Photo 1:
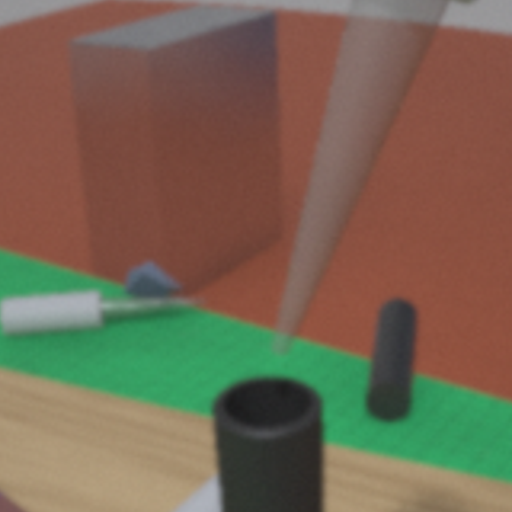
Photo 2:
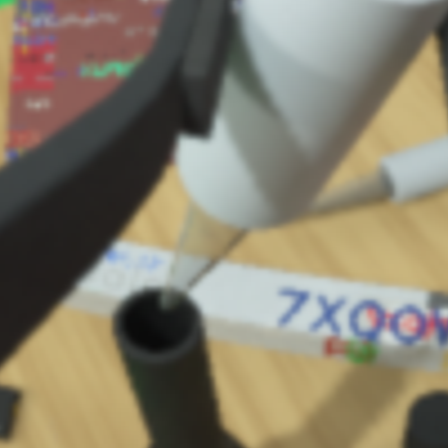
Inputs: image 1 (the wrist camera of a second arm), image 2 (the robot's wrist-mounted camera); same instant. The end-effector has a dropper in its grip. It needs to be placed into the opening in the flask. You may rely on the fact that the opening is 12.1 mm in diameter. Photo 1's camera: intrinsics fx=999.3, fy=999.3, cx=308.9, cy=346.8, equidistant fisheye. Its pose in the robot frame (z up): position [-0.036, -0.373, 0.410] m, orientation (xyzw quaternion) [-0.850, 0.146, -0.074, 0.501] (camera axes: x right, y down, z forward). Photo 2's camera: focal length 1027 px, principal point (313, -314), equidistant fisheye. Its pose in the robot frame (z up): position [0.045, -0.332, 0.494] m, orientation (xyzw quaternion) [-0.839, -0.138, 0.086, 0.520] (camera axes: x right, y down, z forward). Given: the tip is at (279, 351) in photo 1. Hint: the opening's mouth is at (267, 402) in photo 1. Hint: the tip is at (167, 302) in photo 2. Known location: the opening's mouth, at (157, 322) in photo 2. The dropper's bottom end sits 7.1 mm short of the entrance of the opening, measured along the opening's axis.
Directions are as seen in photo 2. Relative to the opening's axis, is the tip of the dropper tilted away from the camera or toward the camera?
away
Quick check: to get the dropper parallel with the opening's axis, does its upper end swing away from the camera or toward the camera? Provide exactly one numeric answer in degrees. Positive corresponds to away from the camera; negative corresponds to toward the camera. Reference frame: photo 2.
13
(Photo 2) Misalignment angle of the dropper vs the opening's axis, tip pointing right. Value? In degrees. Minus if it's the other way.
-14
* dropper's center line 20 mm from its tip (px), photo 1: (326, 213)
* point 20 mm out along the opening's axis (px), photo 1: (260, 268)
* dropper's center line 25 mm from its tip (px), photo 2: (201, 246)
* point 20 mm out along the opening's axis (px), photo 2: (142, 261)
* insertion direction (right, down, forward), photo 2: [0.00, 0.90, 0.44]
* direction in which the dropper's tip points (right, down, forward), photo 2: [-0.30, 0.78, 0.54]
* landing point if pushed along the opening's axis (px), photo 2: (172, 322)
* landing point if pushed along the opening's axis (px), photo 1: (281, 396)
